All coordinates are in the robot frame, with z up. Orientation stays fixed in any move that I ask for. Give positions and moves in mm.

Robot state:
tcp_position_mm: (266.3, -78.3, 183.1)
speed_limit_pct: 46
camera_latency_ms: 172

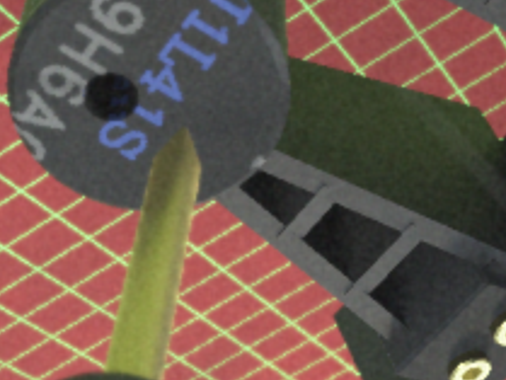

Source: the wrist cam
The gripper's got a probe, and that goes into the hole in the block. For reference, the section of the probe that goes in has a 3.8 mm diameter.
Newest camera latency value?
172 ms
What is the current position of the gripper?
(266.3, -78.3, 183.1)
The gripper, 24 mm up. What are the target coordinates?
(266.3, -78.3, 207.1)
